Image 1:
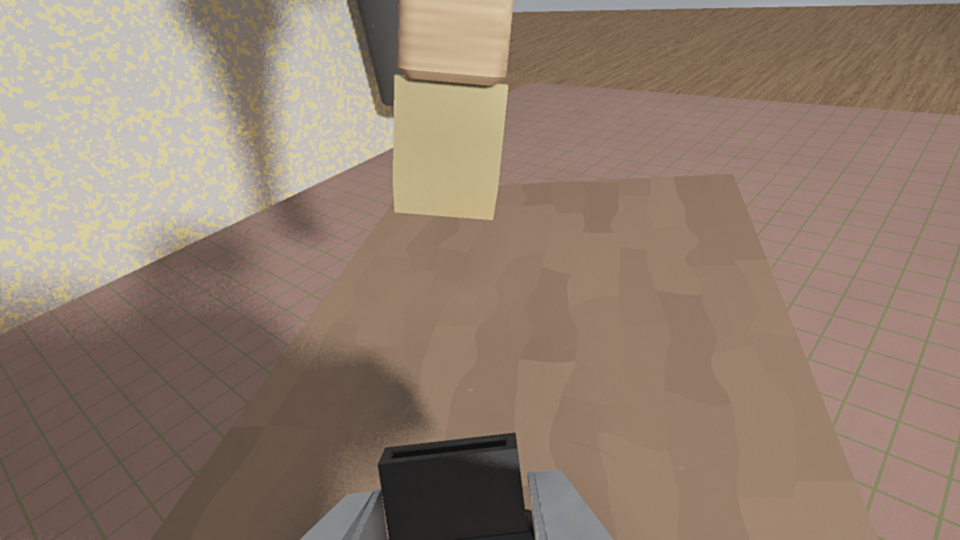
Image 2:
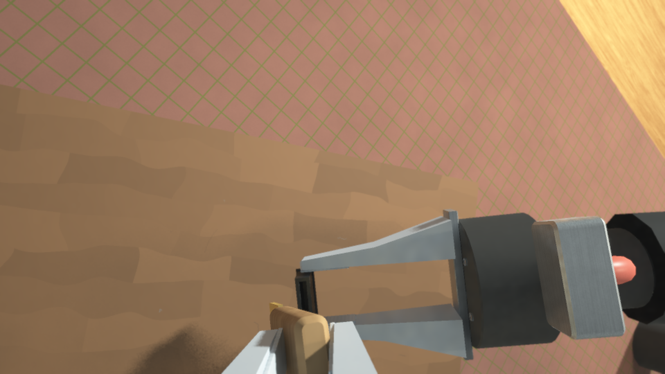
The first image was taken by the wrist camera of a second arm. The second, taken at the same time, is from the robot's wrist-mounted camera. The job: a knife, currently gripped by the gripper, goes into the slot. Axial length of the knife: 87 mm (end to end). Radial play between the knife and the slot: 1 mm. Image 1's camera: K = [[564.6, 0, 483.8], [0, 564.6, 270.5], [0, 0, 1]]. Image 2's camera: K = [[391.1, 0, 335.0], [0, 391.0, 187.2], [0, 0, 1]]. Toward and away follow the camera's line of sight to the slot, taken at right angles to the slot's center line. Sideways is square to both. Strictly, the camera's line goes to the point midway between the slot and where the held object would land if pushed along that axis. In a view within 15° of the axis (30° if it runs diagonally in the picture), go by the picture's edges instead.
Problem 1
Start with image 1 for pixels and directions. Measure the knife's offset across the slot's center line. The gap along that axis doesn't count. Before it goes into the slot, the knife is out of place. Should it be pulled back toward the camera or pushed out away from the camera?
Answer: Pulled back
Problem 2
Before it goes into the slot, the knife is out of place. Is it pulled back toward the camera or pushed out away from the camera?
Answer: Pushed out
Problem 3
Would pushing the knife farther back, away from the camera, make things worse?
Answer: Yes
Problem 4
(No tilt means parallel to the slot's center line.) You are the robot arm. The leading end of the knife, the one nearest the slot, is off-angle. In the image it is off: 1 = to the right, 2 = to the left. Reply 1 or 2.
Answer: 2
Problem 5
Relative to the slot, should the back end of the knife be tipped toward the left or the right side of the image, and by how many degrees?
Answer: Toward the left side, 10 degrees
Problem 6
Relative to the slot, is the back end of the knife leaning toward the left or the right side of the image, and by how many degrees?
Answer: Toward the right side, 10 degrees
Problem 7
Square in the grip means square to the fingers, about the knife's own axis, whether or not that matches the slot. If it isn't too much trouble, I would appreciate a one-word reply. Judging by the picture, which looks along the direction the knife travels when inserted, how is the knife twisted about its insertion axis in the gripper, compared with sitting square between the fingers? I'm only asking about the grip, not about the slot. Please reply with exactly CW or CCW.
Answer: CCW
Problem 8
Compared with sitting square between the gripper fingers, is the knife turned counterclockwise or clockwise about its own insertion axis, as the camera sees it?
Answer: Counterclockwise
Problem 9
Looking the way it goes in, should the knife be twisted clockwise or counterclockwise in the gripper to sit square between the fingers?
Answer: It should be twisted clockwise in the gripper.
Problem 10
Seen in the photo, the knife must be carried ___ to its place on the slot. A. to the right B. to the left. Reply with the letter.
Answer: B
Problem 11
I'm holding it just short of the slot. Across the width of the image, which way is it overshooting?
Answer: To the right.
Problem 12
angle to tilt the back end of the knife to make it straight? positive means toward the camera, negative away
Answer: -21°
